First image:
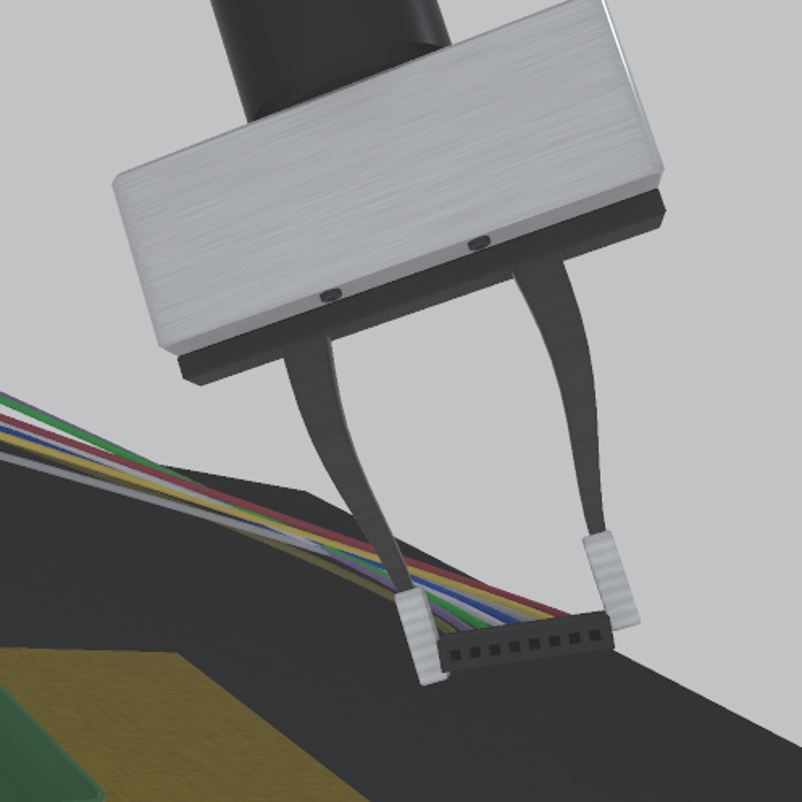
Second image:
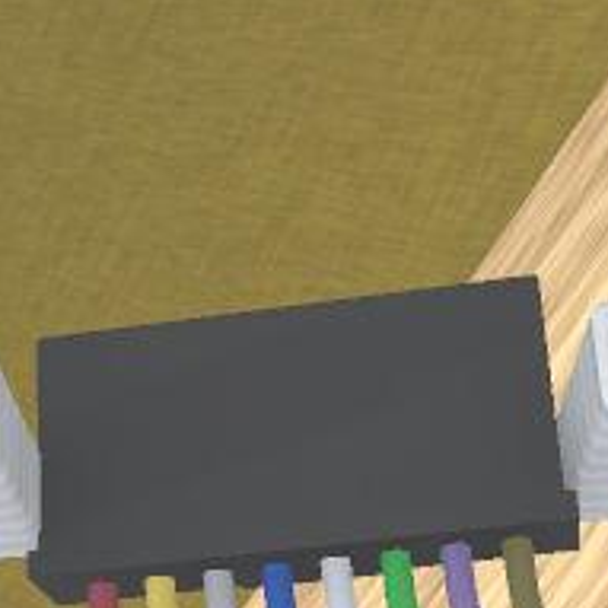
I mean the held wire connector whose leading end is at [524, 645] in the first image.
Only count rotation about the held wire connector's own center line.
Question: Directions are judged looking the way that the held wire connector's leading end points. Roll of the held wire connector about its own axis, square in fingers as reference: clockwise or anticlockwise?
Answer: anticlockwise

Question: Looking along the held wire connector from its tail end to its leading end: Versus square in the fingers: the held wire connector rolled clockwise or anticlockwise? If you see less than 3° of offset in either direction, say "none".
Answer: anticlockwise

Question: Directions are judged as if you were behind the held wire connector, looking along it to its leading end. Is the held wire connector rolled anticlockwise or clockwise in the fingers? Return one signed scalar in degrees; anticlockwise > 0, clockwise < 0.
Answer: +7.9
